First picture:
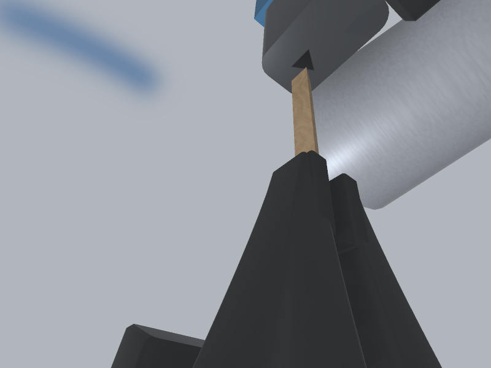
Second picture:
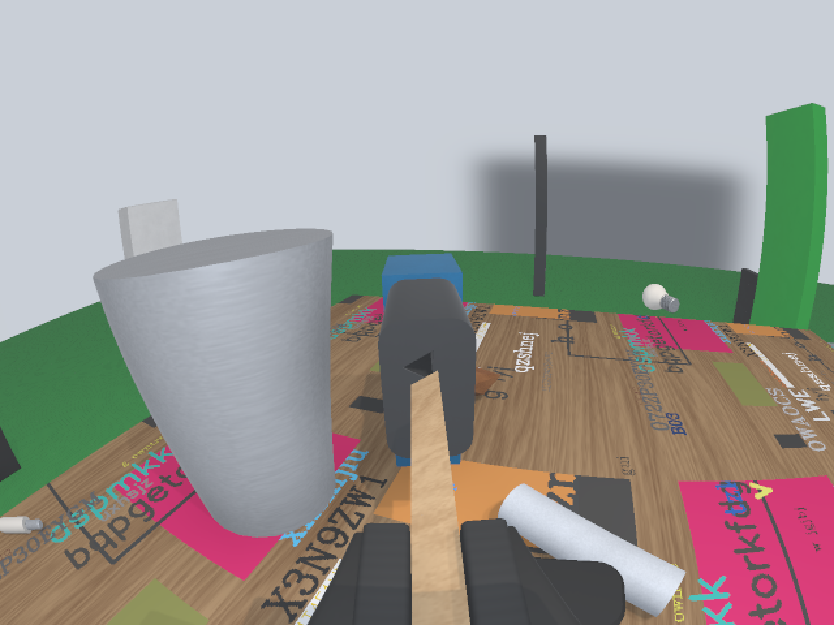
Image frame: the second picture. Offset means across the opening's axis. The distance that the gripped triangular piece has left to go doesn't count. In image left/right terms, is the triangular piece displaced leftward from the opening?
No
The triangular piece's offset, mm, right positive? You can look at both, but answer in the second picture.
1.2 mm
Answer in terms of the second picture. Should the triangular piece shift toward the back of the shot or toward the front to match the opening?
Toward the back
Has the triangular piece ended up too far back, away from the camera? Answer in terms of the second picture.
No
